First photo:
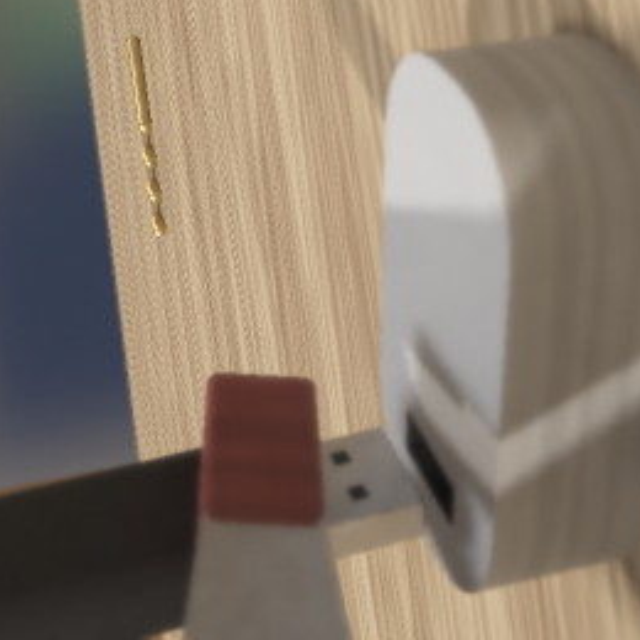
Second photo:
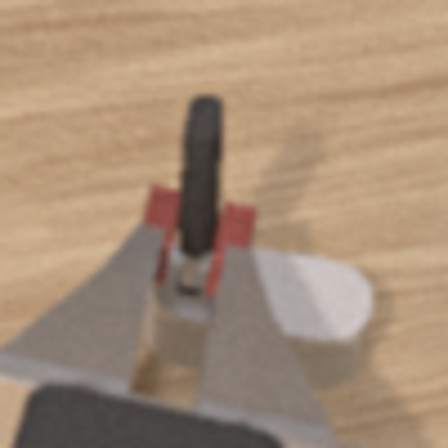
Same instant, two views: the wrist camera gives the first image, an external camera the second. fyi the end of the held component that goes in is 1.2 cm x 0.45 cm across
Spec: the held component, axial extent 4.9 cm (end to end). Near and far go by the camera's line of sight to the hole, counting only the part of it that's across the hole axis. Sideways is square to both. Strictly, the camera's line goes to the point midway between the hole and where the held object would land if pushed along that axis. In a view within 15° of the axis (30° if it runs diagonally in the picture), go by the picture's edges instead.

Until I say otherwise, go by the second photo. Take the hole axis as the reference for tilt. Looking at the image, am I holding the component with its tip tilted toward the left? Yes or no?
No

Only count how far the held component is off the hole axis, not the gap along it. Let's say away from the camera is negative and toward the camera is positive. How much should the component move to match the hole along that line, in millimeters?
-2 mm

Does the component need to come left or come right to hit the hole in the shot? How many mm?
Left, 1 mm
